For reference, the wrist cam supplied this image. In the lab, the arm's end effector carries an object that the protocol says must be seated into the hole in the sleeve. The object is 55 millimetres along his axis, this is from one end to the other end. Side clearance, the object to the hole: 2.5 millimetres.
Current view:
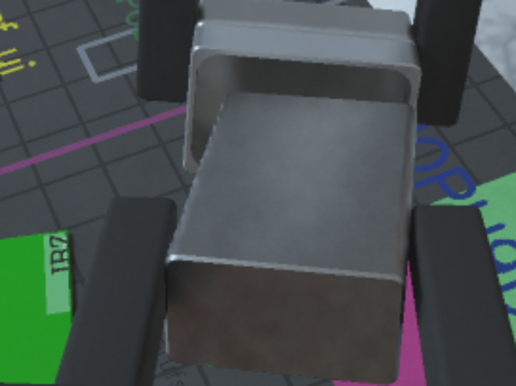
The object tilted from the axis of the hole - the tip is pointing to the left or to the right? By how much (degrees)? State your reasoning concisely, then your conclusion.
Tip at (317, 144)
50 mm back along its center line: (285, 301)
If it were straight, that would be at (323, 305)
The difference has a component of 38.1 px to the left
At about 6.74 px/mm, that's 38.1 / 6.74 = 5.7 mm
Its rear end leans asin(5.7 / 50) = 7° that way, so its tip points to the right
=> 7 degrees right

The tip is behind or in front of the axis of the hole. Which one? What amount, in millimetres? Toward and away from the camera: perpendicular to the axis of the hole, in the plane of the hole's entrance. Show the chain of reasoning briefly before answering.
Tip at (317, 144), hole at (299, 121)
Gap along the axis ≈ 7.0 mm
Pushed straight in, it lands at (317, 126)
Its miss has a component of 5.9 px away from the viewer
Scale that way ≈ 4.72 px/mm
Offset = 5.9 / 4.72 = 1.3 mm
=> 1.3 mm behind

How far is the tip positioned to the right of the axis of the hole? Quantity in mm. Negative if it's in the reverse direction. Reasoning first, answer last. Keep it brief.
Tip at (317, 144), hole at (299, 121)
Gap along the axis ≈ 7.0 mm
Pushed straight in, it lands at (317, 126)
Its miss has a component of 17.9 px to the right
Scale that way ≈ 5.35 px/mm
Offset = 17.9 / 5.35 = 3.3 mm
=> 3.3

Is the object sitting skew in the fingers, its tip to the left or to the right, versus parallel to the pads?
right
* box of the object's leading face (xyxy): [226, 92, 415, 196]
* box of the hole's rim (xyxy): [189, 52, 415, 187]
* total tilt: 7 degrees
